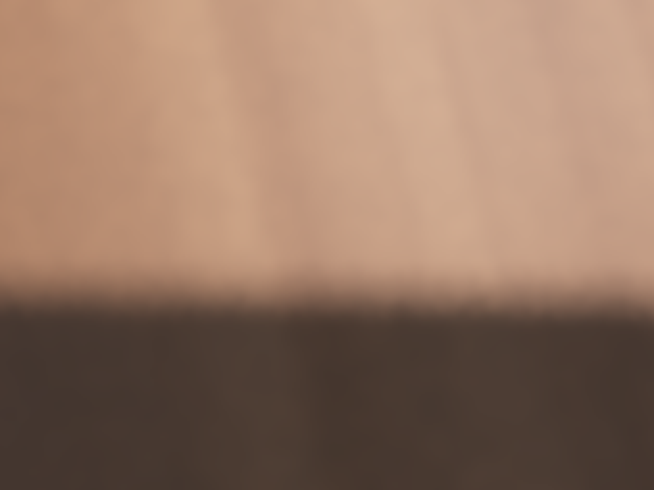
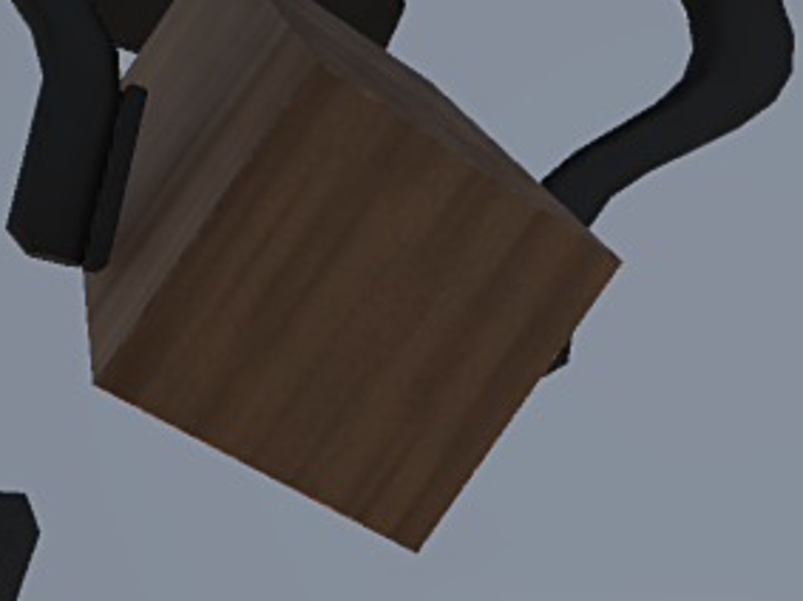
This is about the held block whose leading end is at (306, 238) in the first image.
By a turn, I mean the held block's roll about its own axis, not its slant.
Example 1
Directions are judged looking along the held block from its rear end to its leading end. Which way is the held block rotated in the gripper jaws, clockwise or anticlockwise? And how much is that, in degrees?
17° anticlockwise

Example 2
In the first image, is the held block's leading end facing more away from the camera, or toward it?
away

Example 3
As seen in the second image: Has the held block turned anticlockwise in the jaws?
no

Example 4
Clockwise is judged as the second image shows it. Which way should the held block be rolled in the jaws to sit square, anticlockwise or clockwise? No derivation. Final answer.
anticlockwise
